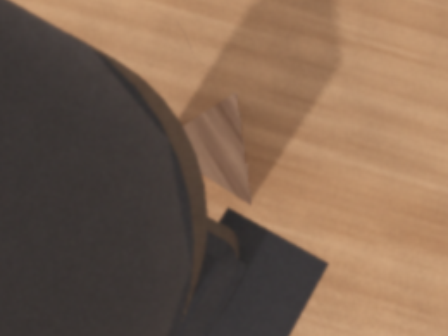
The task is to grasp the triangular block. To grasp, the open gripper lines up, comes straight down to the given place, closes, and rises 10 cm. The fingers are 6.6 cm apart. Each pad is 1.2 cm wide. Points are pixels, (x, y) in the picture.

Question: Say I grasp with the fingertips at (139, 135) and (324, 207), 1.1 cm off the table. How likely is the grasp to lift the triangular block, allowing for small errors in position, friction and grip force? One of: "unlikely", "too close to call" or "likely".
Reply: likely
